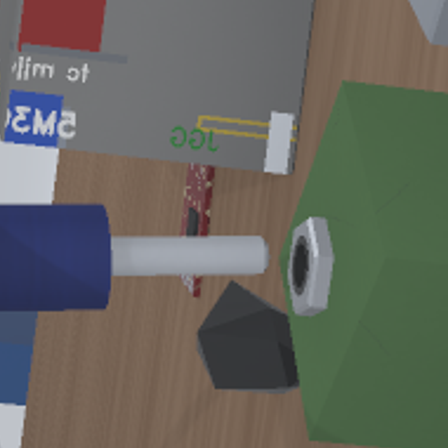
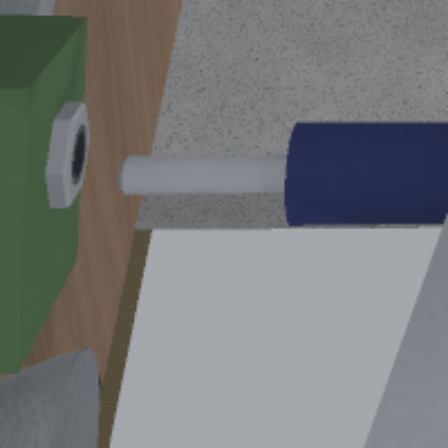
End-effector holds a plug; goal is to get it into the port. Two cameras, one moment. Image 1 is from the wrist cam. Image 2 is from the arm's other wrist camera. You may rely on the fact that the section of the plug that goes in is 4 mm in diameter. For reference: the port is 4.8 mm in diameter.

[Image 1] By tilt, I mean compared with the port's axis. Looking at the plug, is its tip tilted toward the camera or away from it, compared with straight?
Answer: away
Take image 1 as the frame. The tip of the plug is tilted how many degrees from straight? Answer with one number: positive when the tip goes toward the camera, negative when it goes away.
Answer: -2°
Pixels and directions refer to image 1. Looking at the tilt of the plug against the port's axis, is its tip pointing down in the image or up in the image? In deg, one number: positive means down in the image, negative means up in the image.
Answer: -6
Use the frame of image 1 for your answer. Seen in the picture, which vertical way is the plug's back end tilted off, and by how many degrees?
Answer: Down, 6°
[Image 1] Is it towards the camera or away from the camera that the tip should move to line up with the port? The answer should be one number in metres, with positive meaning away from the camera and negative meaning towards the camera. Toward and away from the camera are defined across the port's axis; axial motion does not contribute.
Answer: 0.0020
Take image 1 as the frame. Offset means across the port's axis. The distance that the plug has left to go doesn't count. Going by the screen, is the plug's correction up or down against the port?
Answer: The correction is down on the screen.
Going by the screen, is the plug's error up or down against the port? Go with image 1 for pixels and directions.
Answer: The error is up on the screen.
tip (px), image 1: [265, 254]
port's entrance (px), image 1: [300, 265]
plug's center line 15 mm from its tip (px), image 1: [130, 256]
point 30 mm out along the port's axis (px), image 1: [30, 236]
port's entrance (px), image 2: [79, 154]
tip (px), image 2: [121, 175]
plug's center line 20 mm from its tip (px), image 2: [312, 173]
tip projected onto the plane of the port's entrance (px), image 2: [76, 175]
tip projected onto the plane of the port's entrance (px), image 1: [306, 259]
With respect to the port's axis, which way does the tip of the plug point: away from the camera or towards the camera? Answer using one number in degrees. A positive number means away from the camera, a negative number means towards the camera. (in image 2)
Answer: 7
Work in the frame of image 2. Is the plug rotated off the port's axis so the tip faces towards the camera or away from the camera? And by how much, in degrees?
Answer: 7° away
